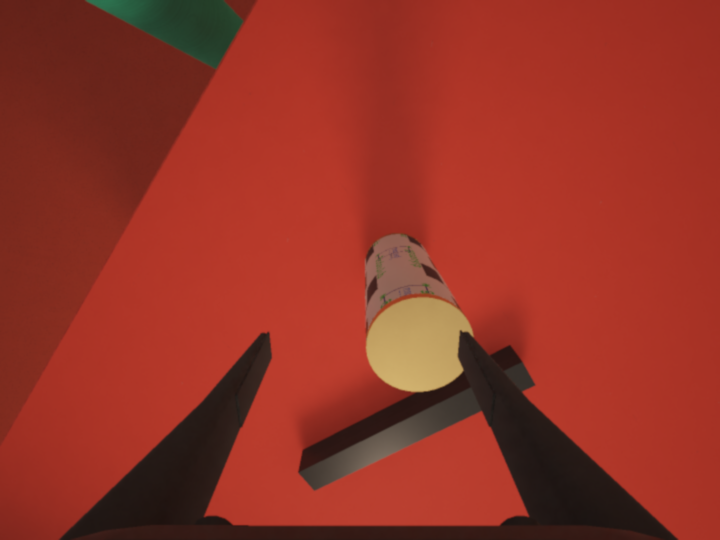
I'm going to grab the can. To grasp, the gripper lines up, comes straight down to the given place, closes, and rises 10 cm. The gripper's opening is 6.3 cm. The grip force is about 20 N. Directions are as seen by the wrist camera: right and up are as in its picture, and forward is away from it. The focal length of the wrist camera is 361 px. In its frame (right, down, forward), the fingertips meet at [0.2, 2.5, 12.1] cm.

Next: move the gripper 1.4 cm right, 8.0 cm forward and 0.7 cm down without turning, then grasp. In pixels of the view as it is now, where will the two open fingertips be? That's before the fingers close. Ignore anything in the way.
[332, 326] and [445, 326]

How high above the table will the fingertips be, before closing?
11.0 cm

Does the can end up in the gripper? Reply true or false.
false
